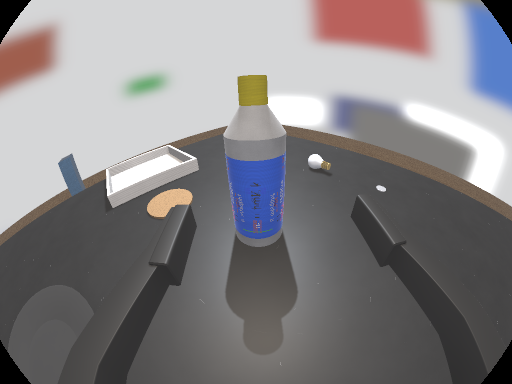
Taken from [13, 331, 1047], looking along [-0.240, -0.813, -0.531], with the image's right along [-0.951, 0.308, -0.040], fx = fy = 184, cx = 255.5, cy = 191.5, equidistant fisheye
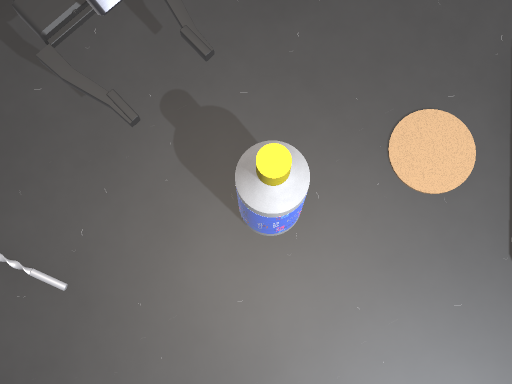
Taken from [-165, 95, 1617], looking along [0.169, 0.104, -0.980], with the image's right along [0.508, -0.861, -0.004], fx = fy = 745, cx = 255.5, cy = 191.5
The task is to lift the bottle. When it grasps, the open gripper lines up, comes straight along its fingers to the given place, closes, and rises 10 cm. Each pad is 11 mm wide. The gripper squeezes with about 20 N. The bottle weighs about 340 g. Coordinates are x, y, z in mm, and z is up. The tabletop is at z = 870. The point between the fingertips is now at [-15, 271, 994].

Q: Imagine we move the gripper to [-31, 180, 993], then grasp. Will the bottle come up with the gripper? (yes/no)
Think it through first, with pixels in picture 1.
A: Open fingertips: [210, 152] and [295, 148]
Their height above the table: 123 mm
Way in: clear.
The fingers overlap it by 4 mm from their tips.
They meet a corner or a slope.
That's too steep for friction to hold.
Answer: no

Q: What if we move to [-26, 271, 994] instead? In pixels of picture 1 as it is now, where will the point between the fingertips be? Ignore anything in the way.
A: [299, 206]

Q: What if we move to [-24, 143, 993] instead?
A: [236, 140]

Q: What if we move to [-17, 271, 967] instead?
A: [279, 249]

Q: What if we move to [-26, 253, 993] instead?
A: [283, 190]

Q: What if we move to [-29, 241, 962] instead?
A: [278, 218]

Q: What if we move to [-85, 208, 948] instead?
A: [315, 195]

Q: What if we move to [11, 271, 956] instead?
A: [232, 274]
